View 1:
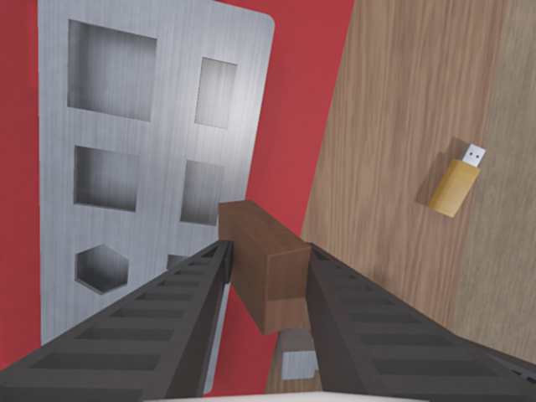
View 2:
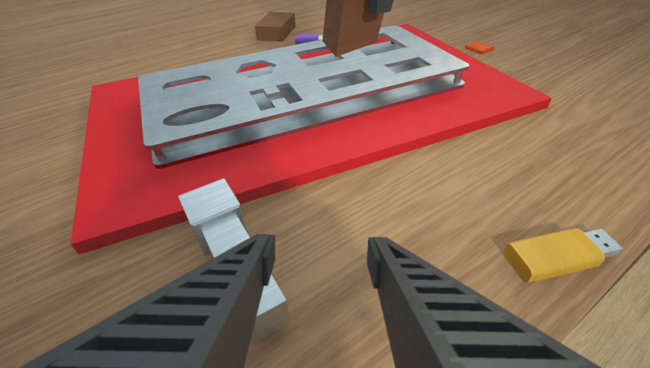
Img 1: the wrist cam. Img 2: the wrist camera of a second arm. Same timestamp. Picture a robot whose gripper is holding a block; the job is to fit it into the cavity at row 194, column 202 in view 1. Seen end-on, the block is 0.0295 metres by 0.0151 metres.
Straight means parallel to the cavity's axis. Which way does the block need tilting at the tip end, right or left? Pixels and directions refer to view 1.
Right
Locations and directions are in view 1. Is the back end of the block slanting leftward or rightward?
It slants rightward.
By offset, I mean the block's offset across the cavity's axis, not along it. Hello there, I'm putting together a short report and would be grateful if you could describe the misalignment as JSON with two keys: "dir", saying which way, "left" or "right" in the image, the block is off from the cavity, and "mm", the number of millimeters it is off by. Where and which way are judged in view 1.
{"dir": "right", "mm": 18}
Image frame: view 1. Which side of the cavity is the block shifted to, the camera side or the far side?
The far side, 6 mm.
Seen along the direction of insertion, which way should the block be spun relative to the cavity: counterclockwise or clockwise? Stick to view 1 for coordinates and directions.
It should be spun clockwise.
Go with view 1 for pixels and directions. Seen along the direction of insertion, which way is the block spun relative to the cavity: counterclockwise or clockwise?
It's spun counterclockwise.
